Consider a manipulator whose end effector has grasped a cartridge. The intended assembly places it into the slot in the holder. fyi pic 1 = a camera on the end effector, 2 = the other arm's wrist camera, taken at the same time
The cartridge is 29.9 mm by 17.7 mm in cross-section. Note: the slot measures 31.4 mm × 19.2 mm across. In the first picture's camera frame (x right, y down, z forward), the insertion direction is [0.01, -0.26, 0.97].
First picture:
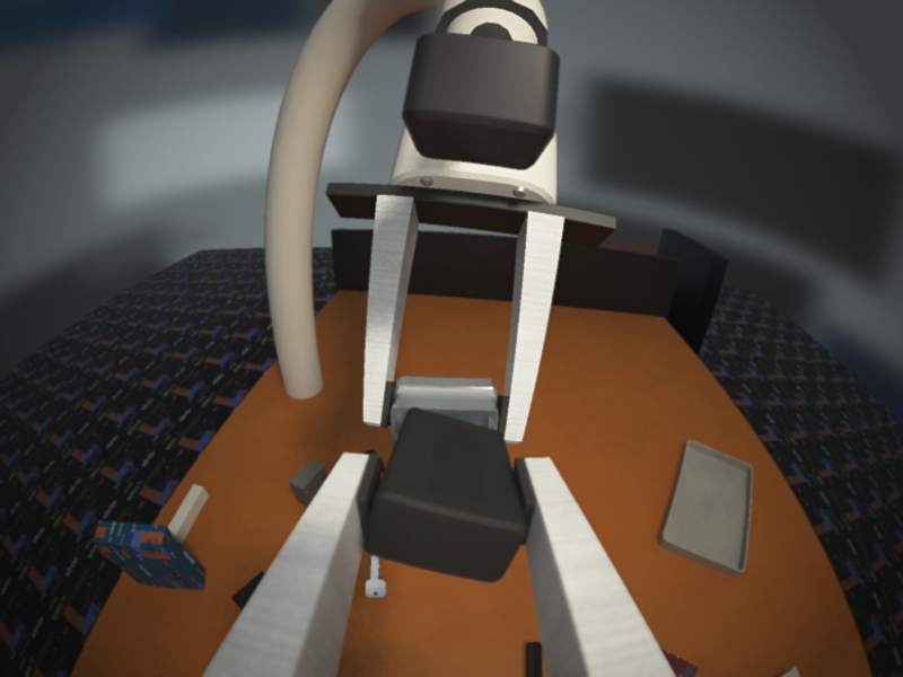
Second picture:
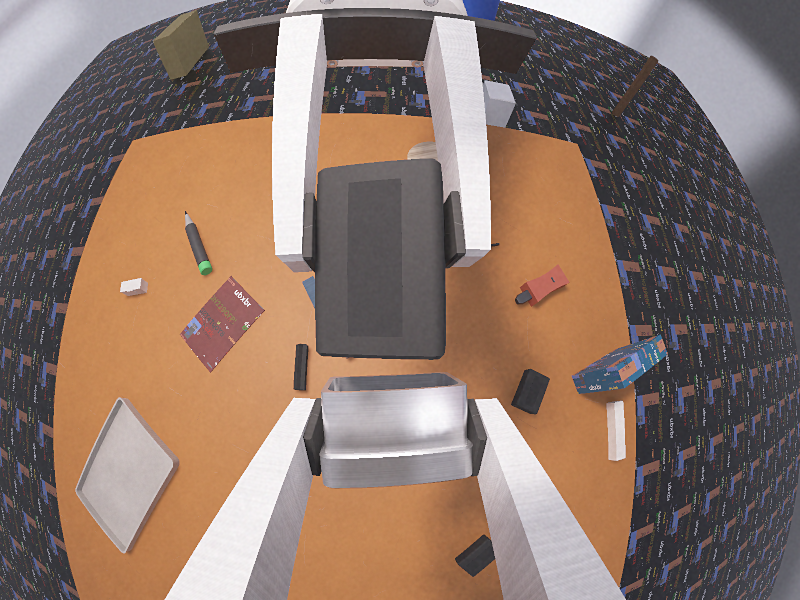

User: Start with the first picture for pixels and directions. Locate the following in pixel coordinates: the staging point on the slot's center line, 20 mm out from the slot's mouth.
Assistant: (441, 476)
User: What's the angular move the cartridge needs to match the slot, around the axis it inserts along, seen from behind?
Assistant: 15 degrees counterclockwise
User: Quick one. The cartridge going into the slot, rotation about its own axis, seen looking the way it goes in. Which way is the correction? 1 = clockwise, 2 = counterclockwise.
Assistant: 2
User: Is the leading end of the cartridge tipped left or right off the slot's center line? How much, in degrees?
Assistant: 1° right
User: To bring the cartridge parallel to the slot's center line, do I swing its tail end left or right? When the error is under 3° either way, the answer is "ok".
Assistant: ok
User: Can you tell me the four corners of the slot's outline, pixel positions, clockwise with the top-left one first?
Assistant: (394, 411), (494, 414), (490, 464), (396, 461)
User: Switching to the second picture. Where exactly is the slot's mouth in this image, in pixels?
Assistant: (391, 381)
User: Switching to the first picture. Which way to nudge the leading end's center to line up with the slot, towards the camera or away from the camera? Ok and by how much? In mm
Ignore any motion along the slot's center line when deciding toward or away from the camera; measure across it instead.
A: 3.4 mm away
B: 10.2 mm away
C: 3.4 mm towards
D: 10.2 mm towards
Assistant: A
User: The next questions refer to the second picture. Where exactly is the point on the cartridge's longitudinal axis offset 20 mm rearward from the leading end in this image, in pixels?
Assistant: (382, 270)
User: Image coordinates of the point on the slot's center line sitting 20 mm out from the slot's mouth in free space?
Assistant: (389, 304)
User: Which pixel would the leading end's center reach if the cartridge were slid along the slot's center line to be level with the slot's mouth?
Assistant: (385, 384)
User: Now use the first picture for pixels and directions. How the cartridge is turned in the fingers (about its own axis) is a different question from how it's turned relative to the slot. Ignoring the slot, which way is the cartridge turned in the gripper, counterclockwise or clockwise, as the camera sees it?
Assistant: It's turned clockwise in the gripper.
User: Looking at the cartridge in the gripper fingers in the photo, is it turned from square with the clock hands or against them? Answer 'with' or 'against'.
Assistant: with
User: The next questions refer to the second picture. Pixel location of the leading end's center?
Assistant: (383, 352)
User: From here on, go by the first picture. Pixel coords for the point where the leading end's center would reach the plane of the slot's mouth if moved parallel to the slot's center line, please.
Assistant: (450, 430)
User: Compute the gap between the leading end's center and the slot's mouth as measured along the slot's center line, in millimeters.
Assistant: 8.0
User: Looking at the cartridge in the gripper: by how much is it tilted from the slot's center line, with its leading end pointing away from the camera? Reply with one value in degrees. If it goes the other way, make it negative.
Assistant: 5
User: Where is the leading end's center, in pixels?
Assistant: (449, 443)
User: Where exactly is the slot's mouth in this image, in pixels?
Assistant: (443, 439)
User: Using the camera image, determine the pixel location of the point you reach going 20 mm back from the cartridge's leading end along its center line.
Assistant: (447, 479)
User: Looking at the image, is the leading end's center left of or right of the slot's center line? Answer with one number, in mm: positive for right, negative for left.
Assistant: 1.9
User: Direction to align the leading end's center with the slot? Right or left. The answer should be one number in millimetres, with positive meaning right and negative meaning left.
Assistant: -1.9
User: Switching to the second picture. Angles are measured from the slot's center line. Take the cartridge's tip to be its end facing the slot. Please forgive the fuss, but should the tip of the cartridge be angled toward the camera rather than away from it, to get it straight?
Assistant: Yes
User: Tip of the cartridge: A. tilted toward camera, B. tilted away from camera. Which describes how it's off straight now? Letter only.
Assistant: B
